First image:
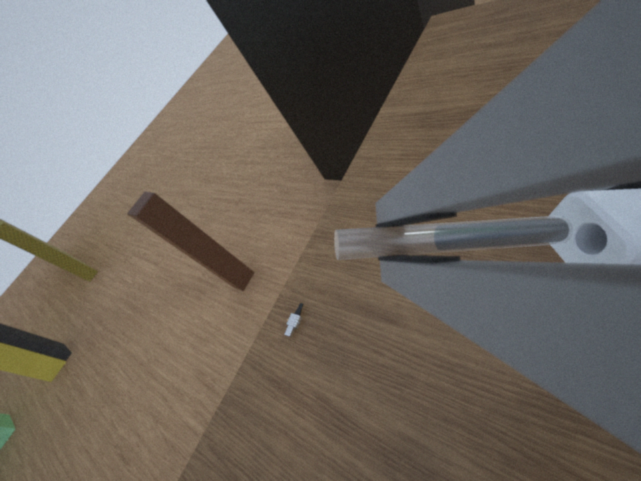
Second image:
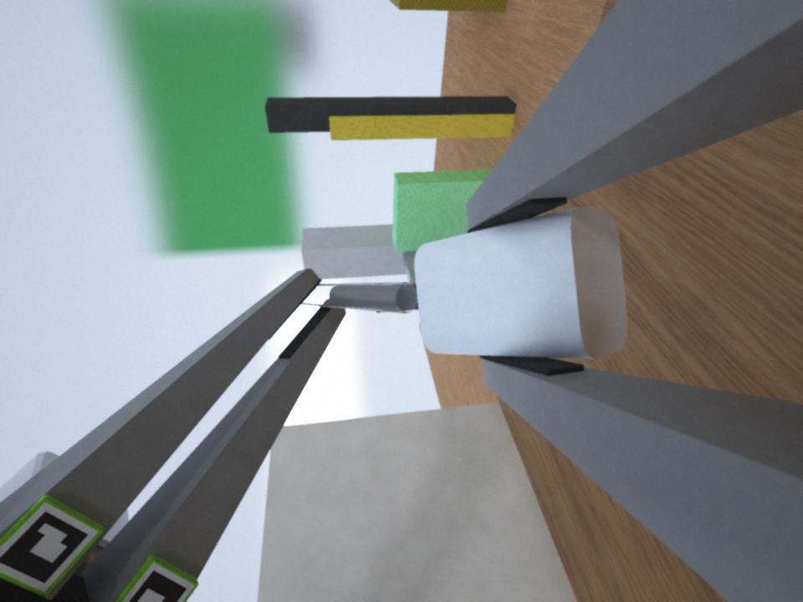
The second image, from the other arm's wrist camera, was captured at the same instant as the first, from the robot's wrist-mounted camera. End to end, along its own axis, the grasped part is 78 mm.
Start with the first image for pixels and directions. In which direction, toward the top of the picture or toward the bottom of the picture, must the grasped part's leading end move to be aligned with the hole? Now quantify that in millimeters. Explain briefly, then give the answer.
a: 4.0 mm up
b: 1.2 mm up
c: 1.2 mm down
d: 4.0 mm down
Leading end at (562, 229), hole at (589, 239)
Gap along the axis ≈ 10.3 mm
Pushed straight in, it lands at (586, 227)
Its miss has a component of 11.5 px toward the top of the picture
Scale that way ≈ 2.89 px/mm
Offset = 11.5 / 2.89 = 4.0 mm
Answer: d
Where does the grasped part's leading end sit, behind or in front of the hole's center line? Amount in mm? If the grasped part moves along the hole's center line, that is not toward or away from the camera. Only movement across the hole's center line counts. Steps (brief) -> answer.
The first image: leading end at (562, 229), hole at (589, 239)
The second image: leading end at (407, 297), hole at (438, 306)
Let g be the gap along the axis, d the offset away from the first image's camera, and s the offset downward in the first image
s ≈ -4.0 mm
In the first image it looks 6.8 mm out along the axis: 0.63 g + 0.78 d + 0.02 s = 6.8
In the second image it looks 9.0 mm out along the axis: 0.73 g - 0.52 d - 0.44 s = 9.0
Solving: g = 10.3 mm, d = 0.5 mm
Answer: Behind, 0.5 mm
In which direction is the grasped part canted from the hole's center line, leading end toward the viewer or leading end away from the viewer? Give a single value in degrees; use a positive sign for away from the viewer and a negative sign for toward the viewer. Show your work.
If it were straight, the grasped part would be seen about 42° from end-on
It's seen about 49° from end-on
Its rear end leans 49 - 42 = 7° away from the viewer, so its leading end points toward the viewer
Answer: -7
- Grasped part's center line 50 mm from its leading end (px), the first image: (420, 239)
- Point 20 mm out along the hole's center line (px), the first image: (541, 243)
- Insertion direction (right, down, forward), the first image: [0.97, -0.07, 0.21]
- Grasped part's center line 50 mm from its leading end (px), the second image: (330, 295)
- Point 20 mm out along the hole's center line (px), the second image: (392, 310)
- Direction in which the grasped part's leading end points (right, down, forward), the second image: [0.59, 0.03, -0.80]
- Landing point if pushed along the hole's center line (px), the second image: (432, 295)
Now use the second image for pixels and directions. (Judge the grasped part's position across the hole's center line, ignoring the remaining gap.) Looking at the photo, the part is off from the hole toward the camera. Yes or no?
Yes
